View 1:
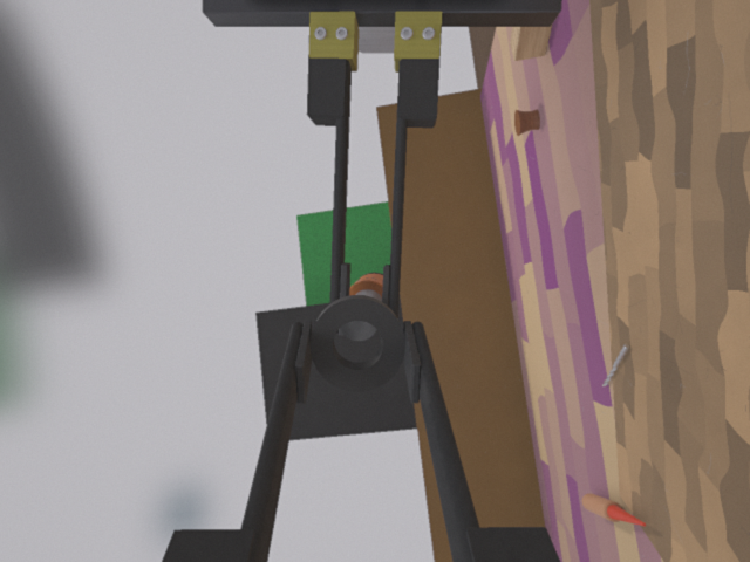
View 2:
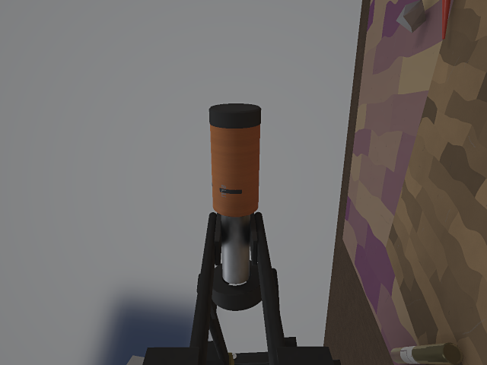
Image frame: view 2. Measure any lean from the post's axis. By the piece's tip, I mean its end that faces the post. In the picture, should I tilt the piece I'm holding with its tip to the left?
No
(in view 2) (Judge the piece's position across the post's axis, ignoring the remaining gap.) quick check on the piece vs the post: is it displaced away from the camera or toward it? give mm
away from the camera, 5.5 mm
